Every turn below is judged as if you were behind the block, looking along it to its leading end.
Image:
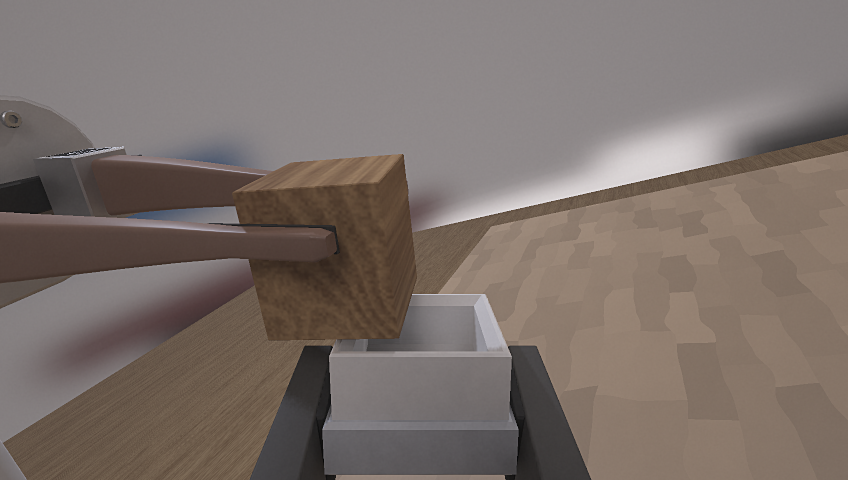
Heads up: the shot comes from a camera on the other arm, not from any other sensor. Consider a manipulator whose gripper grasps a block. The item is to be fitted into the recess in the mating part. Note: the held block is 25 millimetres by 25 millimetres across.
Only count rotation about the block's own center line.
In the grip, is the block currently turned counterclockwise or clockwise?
counterclockwise

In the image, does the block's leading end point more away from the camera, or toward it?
away
